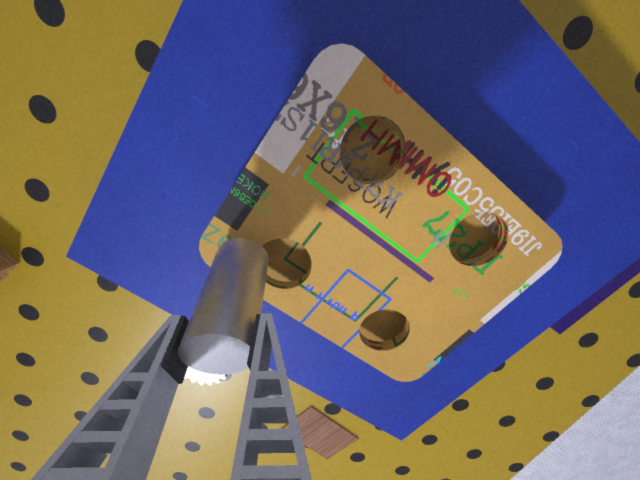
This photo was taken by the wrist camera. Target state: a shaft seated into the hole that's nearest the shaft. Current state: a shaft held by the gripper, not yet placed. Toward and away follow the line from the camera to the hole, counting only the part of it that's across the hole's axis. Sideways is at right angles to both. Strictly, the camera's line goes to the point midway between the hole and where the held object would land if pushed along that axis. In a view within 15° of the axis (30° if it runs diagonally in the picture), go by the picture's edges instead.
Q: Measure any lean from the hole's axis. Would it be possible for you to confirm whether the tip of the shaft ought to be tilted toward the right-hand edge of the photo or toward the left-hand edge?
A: It ought to be tilted toward the right-hand edge.

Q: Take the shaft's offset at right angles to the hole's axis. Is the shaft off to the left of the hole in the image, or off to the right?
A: It's off to the left.

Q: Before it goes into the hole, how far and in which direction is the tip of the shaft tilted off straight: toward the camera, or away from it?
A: 12.7° toward the camera
